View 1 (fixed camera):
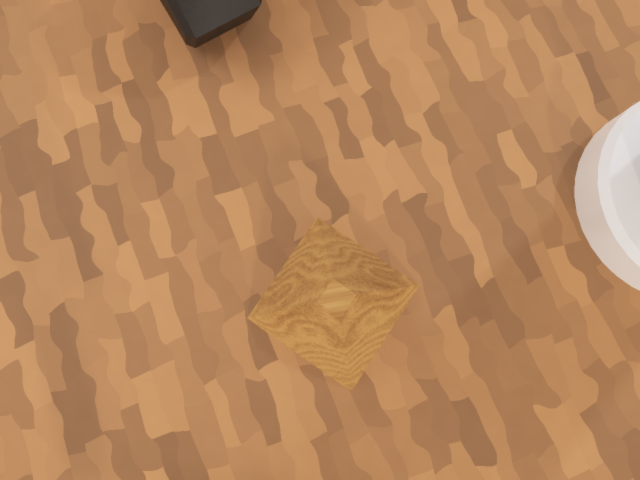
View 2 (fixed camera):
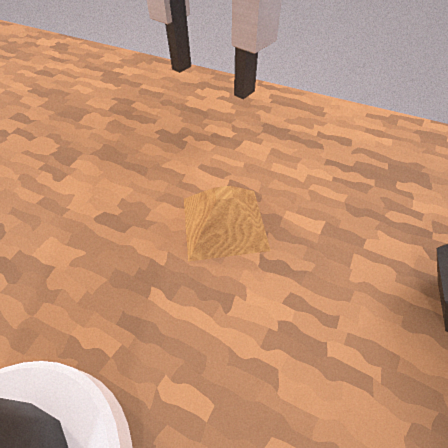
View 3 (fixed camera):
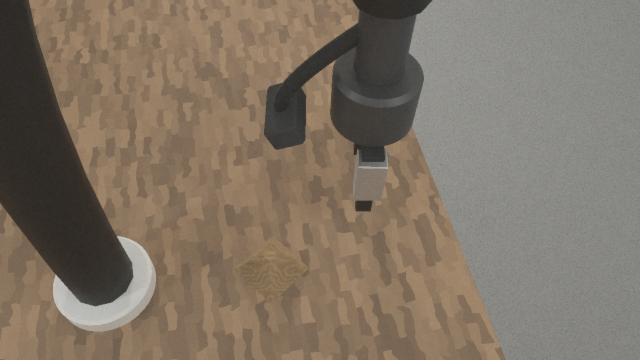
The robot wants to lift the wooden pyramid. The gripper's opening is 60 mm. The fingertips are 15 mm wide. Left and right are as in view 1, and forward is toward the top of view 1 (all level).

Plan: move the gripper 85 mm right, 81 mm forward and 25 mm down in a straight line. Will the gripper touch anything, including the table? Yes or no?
Yes
